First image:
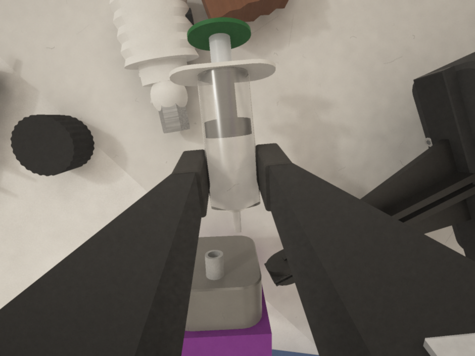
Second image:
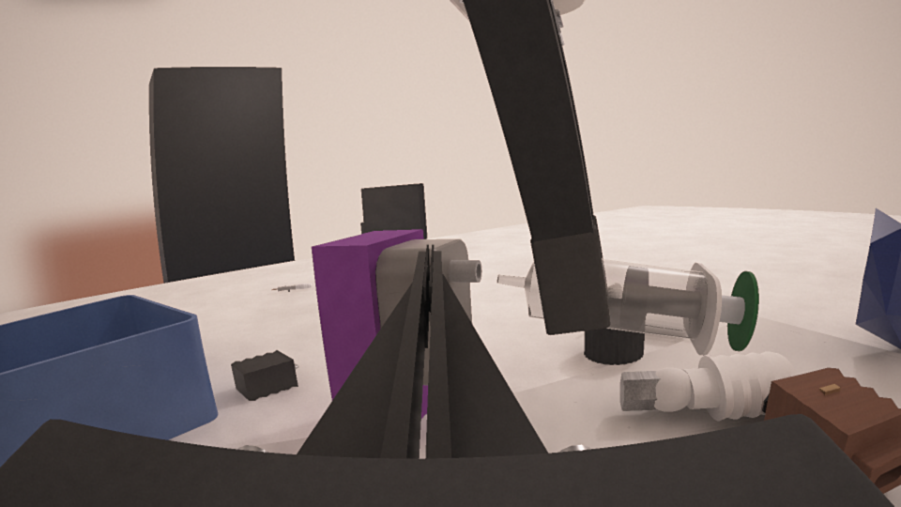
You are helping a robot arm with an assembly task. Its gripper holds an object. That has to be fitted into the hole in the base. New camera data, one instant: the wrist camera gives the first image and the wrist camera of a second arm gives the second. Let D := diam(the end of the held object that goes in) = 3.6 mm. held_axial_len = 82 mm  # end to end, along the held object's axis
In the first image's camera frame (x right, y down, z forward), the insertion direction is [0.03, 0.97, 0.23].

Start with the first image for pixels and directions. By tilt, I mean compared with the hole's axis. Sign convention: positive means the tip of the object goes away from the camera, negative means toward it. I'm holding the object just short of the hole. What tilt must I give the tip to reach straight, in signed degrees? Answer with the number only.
8
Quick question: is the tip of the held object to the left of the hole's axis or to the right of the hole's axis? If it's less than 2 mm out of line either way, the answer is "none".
Right
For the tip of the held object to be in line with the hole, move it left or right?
Left
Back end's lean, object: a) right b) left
b
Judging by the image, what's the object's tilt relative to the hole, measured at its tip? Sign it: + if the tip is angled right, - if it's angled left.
3°
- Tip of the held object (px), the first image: (238, 231)
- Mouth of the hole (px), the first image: (214, 254)
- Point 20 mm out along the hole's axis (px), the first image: (211, 211)
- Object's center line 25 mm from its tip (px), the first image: (232, 174)
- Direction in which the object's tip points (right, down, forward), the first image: [0.09, 0.99, 0.09]
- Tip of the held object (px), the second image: (498, 279)
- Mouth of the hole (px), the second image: (478, 271)
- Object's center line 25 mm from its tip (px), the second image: (574, 289)
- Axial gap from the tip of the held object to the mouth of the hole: 10.0 mm
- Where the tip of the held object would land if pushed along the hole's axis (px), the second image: (469, 278)
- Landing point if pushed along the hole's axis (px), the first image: (239, 252)
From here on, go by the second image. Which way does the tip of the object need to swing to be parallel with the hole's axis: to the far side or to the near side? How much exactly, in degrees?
Far side, 5°
